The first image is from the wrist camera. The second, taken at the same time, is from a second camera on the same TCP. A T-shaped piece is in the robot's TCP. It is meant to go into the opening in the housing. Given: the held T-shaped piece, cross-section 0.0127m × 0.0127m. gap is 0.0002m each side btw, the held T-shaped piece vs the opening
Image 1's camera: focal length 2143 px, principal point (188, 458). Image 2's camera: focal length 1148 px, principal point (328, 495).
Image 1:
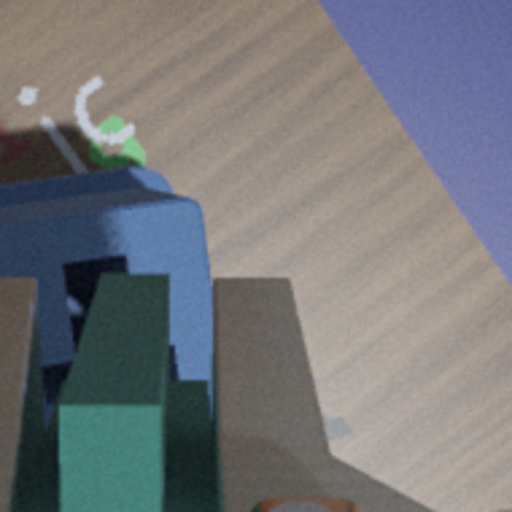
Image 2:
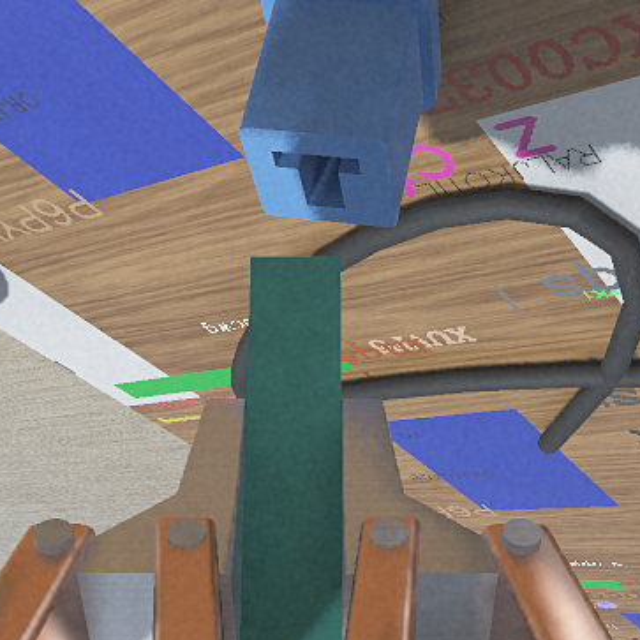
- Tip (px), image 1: (135, 346)
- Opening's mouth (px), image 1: (103, 327)
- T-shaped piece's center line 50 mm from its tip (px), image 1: (117, 468)
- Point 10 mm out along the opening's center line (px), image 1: (121, 338)
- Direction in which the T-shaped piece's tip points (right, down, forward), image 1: [0.00, -0.21, 0.98]
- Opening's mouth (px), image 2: (320, 181)
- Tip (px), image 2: (296, 280)
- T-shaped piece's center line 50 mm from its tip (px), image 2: (293, 612)
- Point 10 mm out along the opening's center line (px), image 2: (306, 238)
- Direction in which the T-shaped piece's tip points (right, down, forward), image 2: [0.00, -0.93, 0.36]
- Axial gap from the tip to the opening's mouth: 17 mm
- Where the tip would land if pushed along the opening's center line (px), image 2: (320, 182)
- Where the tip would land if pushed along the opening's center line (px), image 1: (103, 326)

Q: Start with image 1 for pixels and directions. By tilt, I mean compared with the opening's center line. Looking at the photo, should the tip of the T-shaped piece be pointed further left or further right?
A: It should be pointed further left.

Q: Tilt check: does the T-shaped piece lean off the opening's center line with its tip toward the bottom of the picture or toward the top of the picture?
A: Up

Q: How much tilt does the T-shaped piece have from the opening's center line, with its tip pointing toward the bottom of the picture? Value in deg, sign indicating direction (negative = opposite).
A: -2

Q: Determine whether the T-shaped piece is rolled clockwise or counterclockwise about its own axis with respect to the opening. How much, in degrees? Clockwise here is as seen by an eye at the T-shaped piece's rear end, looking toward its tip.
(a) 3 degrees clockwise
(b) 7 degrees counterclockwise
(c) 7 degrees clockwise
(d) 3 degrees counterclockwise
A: c

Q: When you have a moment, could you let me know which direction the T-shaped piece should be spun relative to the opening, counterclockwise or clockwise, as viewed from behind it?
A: Counterclockwise

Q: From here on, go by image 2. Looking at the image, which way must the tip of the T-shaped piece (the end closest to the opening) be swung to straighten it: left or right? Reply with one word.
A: right
